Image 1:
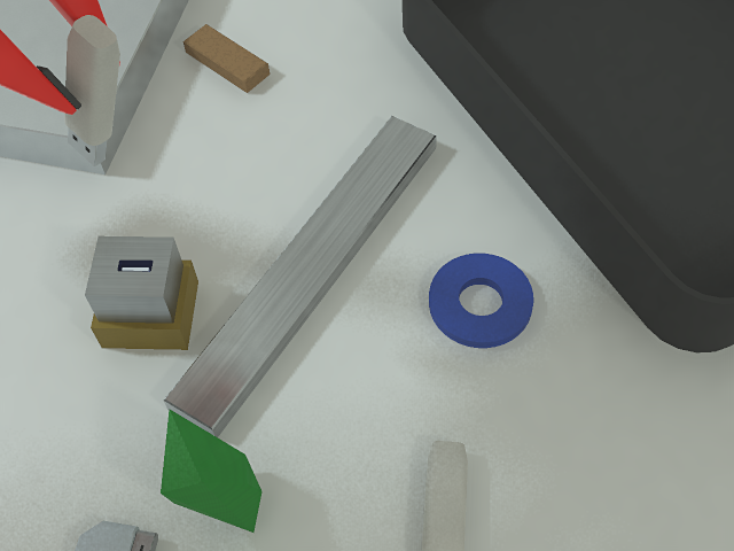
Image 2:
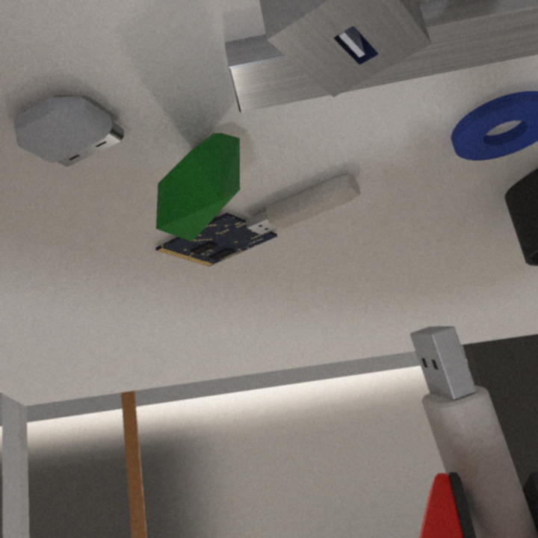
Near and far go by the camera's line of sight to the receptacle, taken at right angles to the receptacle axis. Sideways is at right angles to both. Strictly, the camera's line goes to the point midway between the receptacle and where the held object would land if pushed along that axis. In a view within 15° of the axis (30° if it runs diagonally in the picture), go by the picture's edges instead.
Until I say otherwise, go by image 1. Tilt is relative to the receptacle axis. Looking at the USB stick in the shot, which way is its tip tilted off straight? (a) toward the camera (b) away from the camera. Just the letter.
b
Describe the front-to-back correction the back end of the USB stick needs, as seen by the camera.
Leaning away from the camera
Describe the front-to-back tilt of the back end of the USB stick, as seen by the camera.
Leaning toward the camera
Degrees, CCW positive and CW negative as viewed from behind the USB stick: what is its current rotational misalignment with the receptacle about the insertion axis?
-37°
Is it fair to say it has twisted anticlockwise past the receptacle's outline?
No
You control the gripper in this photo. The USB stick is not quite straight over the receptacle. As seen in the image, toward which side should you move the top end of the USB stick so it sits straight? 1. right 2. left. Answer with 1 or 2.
2
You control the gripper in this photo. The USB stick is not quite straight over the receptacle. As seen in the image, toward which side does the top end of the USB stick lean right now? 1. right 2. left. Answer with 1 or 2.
1
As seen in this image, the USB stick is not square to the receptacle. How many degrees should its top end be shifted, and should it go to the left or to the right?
15 degrees, to the left
